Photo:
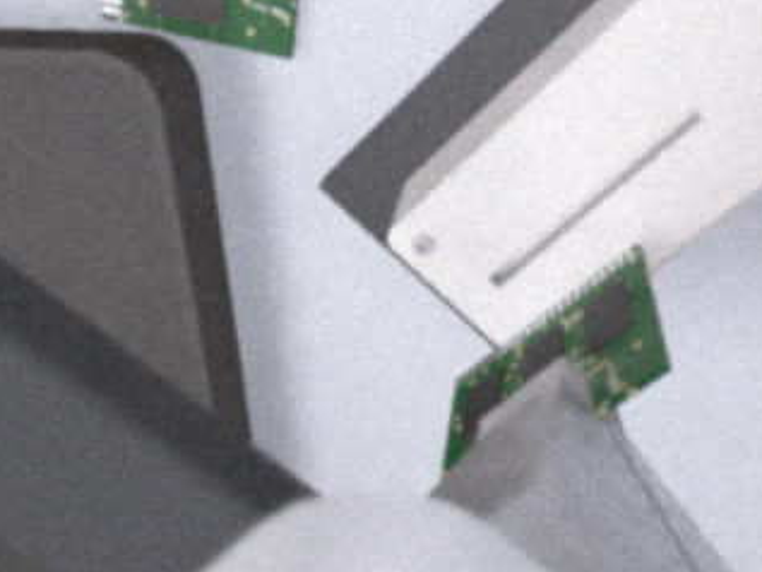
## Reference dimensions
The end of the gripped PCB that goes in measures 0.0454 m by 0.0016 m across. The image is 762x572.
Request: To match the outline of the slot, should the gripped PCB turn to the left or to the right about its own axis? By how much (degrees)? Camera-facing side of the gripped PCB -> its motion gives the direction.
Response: 0 degrees
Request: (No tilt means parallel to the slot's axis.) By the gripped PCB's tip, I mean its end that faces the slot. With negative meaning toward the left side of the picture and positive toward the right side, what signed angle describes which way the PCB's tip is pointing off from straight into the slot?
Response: +3°
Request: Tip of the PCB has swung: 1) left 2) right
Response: 2
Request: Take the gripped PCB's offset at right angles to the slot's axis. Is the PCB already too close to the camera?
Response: No
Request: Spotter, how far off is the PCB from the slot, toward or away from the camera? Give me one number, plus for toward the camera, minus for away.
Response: -20.0 mm
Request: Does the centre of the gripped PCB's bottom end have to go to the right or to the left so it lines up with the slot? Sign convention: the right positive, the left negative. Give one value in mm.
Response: 12.1
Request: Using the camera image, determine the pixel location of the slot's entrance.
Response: (590, 203)
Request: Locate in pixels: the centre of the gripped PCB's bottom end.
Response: (543, 317)
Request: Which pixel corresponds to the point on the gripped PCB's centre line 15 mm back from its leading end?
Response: (544, 362)
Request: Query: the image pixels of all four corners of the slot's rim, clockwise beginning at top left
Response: (488, 278), (693, 105), (704, 119), (499, 289)
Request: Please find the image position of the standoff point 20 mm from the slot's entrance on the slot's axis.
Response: (604, 248)
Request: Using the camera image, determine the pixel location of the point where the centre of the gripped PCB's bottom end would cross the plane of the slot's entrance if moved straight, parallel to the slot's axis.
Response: (543, 312)
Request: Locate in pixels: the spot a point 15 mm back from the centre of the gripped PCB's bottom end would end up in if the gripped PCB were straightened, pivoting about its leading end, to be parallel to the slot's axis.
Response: (548, 358)
